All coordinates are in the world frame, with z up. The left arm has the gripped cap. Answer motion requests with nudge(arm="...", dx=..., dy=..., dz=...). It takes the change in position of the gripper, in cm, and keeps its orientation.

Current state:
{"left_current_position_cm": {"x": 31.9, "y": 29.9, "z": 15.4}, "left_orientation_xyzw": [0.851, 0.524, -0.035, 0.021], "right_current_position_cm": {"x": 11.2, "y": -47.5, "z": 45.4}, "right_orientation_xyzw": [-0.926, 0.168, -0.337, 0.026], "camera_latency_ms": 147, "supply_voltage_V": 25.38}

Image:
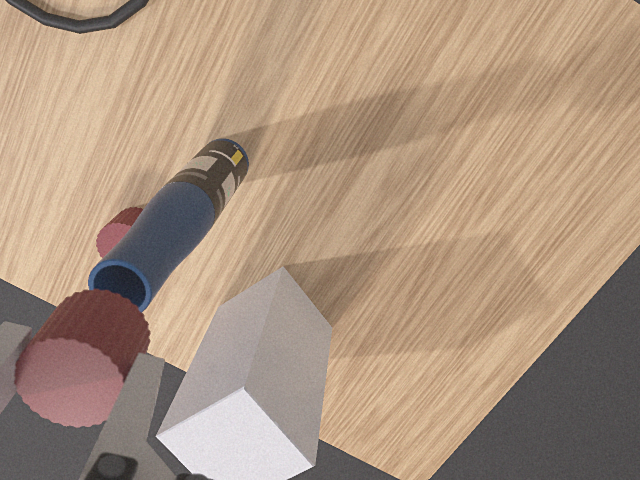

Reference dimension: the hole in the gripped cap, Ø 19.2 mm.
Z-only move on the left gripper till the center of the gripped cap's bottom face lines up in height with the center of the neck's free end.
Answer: nudge(arm="left", dx=0.0, dy=0.0, dz=-1.6)
